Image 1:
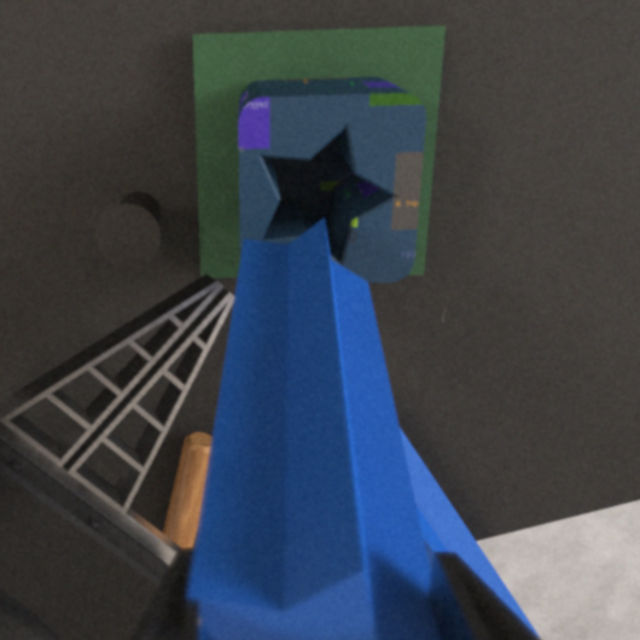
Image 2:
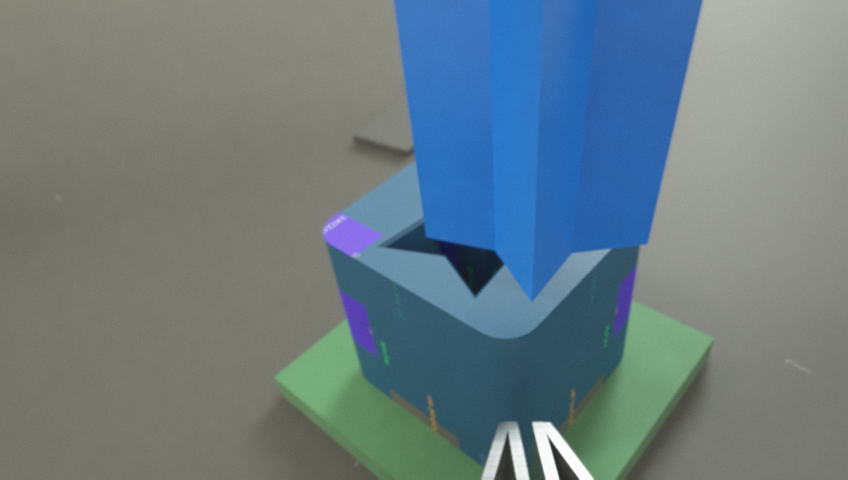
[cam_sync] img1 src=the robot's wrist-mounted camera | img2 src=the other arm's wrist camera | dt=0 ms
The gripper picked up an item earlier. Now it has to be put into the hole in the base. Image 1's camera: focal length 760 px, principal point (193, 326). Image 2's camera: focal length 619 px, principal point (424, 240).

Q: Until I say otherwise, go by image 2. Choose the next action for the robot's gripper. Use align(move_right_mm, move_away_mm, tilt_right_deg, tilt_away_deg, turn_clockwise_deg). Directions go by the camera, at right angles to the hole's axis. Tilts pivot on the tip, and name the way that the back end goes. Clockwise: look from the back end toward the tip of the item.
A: align(-11.3, 18.7, -1, 5, -2)
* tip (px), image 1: (298, 278)
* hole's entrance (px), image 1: (320, 198)
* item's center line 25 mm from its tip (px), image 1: (298, 315)
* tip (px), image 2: (534, 216)
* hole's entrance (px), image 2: (479, 224)
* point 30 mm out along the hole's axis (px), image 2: (472, 108)
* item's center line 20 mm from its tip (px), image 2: (537, 128)
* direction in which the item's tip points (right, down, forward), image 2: [0.10, 0.70, 0.71]
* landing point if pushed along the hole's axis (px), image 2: (533, 279)
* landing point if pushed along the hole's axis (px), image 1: (294, 261)
